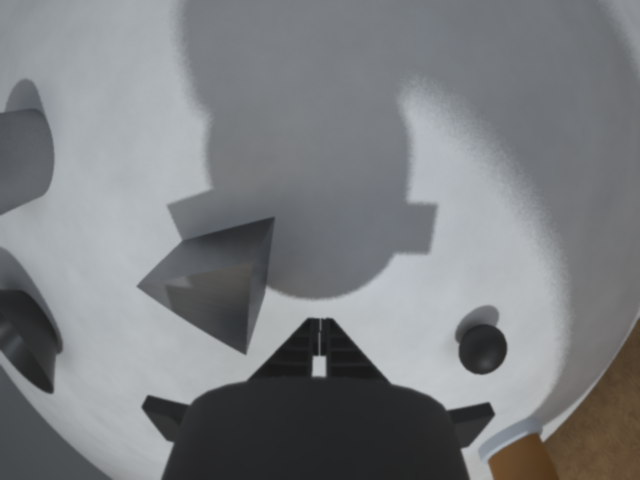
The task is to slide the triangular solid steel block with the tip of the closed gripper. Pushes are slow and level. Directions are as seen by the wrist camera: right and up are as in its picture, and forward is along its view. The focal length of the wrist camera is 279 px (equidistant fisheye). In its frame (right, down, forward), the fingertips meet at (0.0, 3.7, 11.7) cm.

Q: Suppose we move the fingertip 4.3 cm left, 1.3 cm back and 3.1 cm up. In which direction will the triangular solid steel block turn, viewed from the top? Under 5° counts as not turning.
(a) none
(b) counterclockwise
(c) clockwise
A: b

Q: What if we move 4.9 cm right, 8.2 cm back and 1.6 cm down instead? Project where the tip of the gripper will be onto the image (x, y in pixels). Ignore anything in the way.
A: (532, 466)

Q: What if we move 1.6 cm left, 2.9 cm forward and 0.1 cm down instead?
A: (290, 309)
